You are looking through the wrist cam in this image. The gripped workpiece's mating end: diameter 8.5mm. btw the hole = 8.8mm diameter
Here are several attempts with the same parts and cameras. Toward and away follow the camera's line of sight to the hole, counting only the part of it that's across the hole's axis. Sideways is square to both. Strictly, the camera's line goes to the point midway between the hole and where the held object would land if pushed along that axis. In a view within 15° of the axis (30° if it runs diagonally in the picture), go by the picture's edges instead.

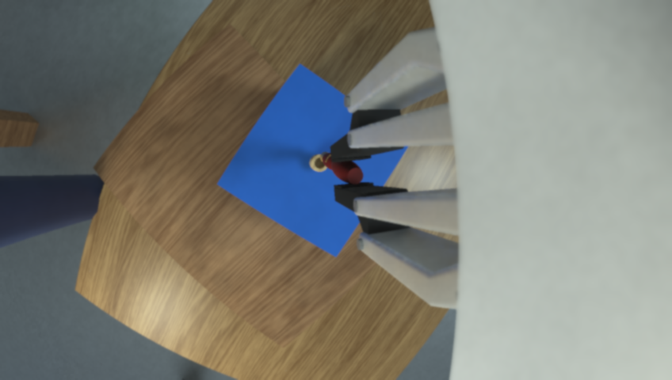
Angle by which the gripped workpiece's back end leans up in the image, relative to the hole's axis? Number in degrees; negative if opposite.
-6
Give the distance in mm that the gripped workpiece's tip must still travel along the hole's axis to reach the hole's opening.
Unclear when looking along the axis: probably 0 to 14 mm. A side view would help.

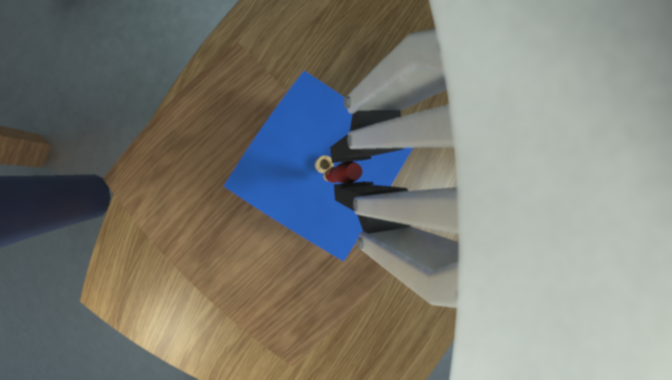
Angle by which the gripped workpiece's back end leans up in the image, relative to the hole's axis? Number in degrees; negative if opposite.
0
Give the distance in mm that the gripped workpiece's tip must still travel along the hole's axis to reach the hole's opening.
Unclear when looking along the axis: probably 0 to 15 mm. A side view would help.

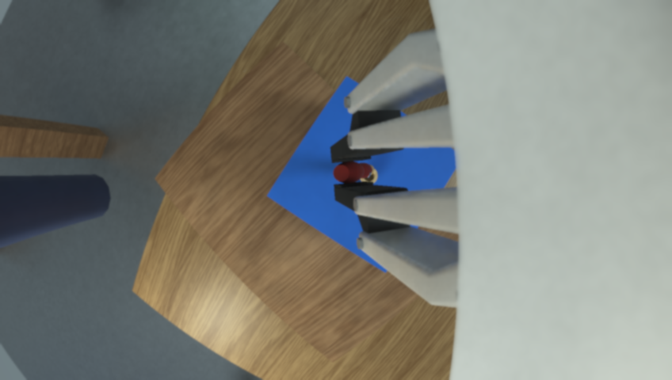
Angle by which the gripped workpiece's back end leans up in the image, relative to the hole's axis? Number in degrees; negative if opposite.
-1
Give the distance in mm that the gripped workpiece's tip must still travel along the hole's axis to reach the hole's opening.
Unclear when looking along the axis: probably 0 to 9 mm. A side view would help.

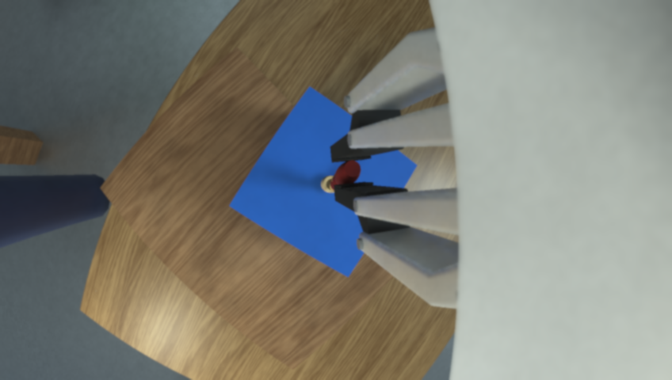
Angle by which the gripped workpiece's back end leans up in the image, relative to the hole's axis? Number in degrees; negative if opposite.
9
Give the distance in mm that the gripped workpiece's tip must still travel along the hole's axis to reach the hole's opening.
Unclear when looking along the axis: probably 0 to 16 mm. A side view would help.

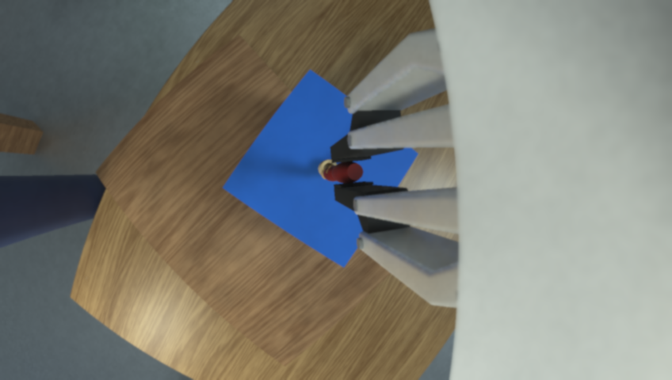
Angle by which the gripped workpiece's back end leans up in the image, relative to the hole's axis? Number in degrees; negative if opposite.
0
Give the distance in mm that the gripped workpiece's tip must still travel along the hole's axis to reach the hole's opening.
Unclear when looking along the axis: probably 0 to 7 mm. A side view would help.

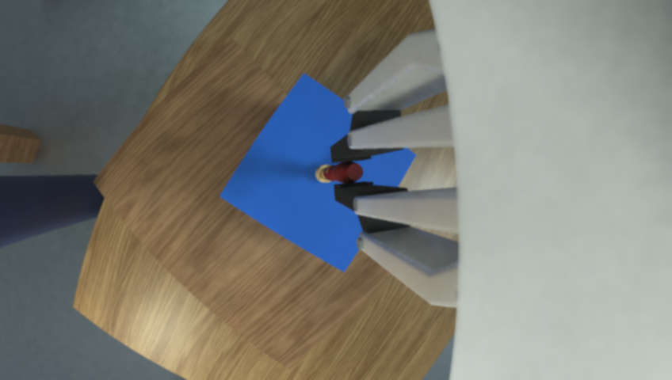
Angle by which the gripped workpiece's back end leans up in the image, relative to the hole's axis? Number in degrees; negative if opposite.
0
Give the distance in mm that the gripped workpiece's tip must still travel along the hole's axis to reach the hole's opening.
Unclear when looking along the axis: probably 0 to 5 mm. A side view would help.

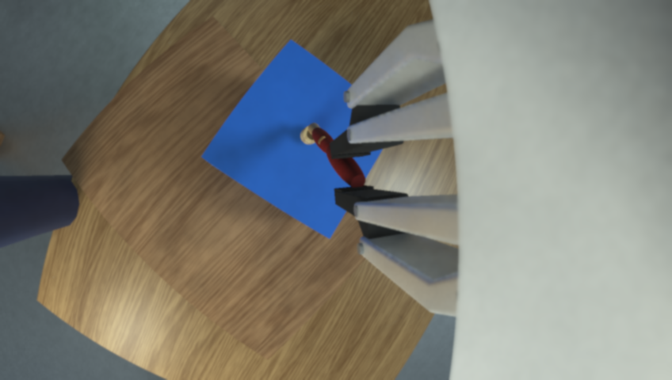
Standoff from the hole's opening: 8.8 mm

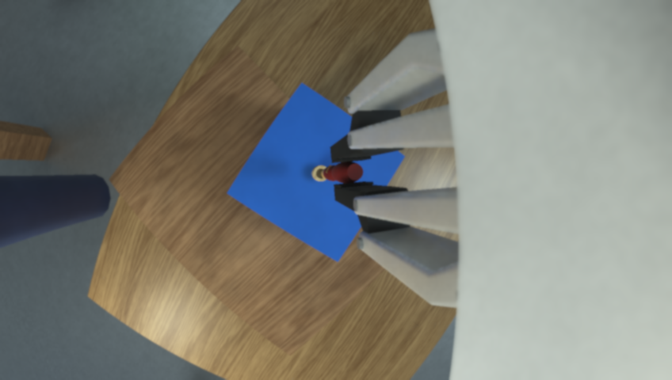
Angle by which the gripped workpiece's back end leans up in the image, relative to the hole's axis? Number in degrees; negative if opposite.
1
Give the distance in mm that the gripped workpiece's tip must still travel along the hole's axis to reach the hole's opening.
Unclear when looking along the axis: probably 8 to 34 mm. A side view would help.
